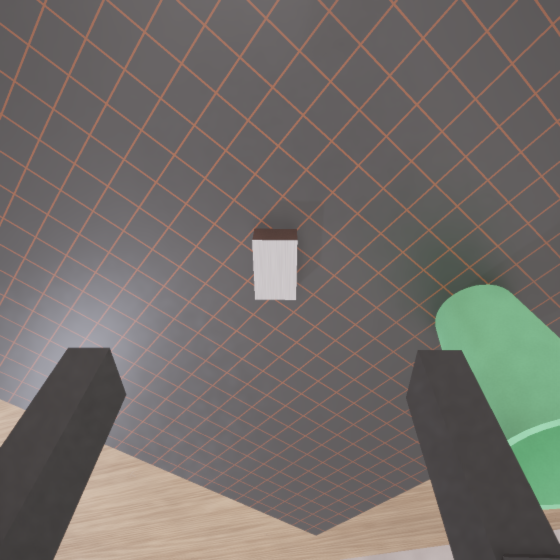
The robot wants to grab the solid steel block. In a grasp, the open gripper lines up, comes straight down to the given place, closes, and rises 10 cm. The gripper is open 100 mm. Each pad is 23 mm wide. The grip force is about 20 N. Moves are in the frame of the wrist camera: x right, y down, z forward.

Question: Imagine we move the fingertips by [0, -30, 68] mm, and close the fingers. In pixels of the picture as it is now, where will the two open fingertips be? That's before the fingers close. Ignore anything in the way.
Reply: [173, 283] and [366, 283]

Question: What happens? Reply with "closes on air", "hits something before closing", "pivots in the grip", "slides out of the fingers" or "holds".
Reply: holds

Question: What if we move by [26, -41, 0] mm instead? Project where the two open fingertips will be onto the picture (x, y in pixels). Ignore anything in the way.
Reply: [193, 252] and [487, 252]

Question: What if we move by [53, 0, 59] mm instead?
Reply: [275, 343] and [479, 344]
